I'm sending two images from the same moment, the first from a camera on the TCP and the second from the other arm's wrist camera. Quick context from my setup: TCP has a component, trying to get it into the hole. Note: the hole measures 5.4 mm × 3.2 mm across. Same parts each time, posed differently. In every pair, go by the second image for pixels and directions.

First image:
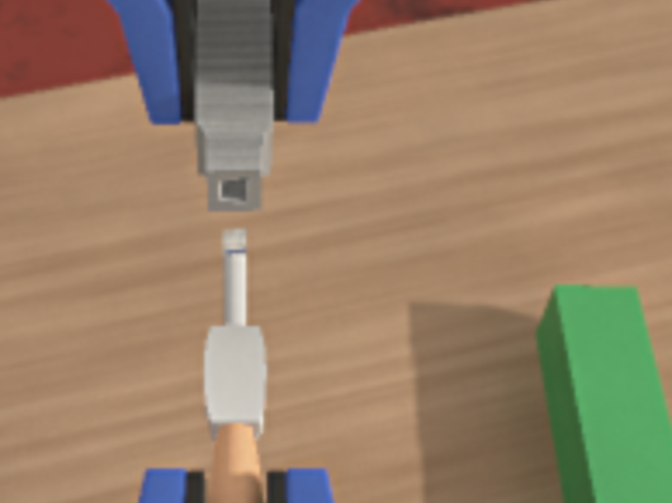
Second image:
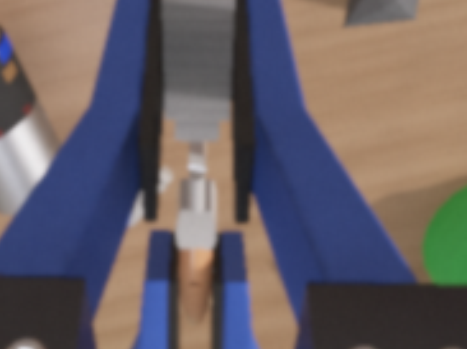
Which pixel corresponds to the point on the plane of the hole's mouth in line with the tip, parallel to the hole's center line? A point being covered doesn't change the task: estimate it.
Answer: (197, 117)
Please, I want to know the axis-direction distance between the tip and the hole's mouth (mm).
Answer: 7.2 mm

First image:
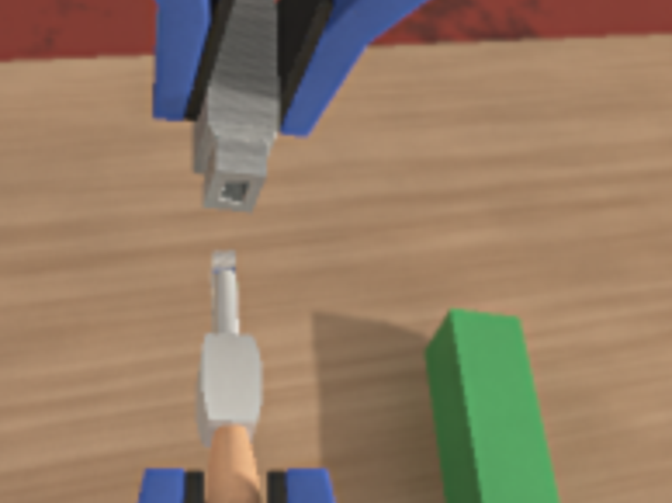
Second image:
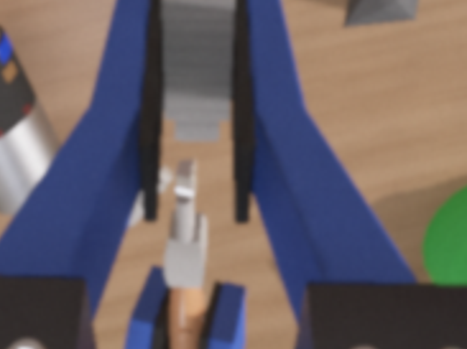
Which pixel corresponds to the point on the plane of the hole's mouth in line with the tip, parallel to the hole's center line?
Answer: (185, 123)
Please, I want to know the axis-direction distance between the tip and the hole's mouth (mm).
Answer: 12.0 mm

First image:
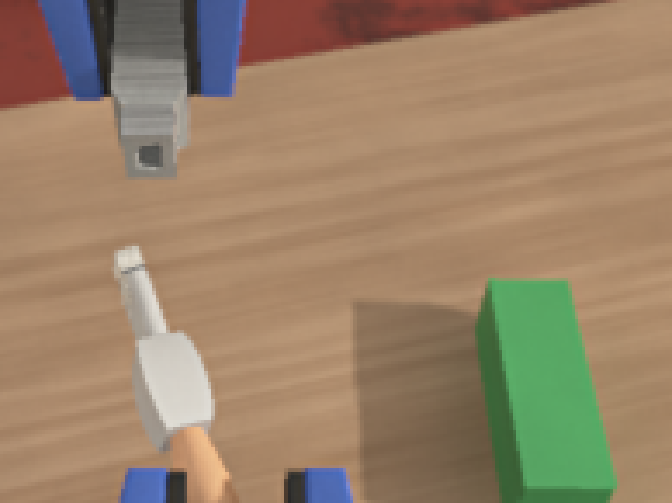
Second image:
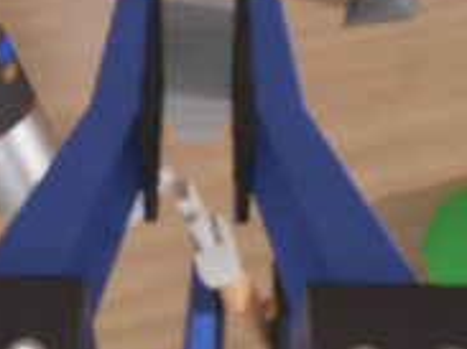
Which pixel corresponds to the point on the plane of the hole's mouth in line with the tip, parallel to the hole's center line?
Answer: (181, 125)
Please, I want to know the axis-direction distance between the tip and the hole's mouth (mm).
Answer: 17.8 mm
